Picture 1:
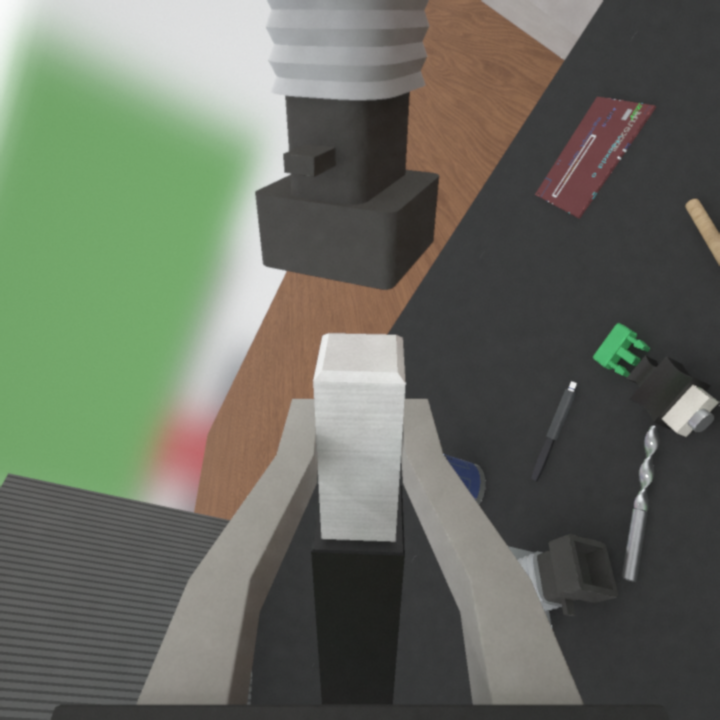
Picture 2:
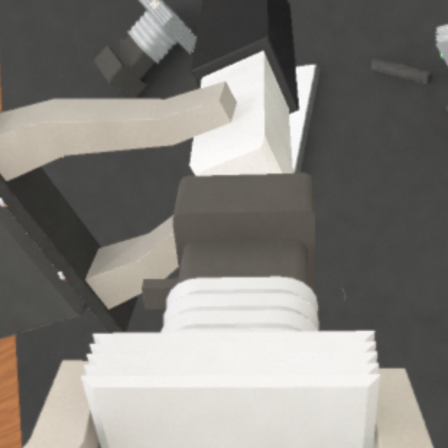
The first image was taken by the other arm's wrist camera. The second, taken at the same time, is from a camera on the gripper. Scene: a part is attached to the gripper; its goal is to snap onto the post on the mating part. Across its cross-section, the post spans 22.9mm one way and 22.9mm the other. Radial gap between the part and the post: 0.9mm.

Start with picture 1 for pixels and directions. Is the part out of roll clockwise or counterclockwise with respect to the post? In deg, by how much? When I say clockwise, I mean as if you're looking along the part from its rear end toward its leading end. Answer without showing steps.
clockwise, 21°
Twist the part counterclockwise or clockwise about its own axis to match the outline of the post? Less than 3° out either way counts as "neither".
counterclockwise
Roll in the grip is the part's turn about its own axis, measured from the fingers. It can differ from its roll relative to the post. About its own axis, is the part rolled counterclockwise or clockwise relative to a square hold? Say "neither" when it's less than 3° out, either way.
counterclockwise
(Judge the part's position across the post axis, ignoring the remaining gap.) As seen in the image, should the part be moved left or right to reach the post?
Right
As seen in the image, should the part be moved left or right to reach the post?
Right
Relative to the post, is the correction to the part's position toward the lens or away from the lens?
Toward the lens
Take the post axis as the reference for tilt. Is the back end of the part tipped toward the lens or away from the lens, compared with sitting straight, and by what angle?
Toward the lens, 2°
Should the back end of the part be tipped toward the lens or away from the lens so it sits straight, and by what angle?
Away from the lens, 2°
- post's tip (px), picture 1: (361, 351)
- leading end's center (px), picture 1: (352, 252)
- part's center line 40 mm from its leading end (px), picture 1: (351, 63)
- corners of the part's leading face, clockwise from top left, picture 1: (258, 266), (322, 222), (435, 240), (391, 292)
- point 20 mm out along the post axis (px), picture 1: (361, 282)
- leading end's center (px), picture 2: (248, 229)
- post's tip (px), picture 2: (243, 186)
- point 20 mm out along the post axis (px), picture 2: (242, 226)
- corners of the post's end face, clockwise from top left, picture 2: (199, 172), (260, 147), (286, 201), (227, 223)
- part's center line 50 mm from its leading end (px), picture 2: (239, 368)
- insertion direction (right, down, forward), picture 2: [0.03, -0.66, 0.75]
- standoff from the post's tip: 26 mm
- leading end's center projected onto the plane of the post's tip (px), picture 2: (249, 176)
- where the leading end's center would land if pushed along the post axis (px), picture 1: (352, 345)
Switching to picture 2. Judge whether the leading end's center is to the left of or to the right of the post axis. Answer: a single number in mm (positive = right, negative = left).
2
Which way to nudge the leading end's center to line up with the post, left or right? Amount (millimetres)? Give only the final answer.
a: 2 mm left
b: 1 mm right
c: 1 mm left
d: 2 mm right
a
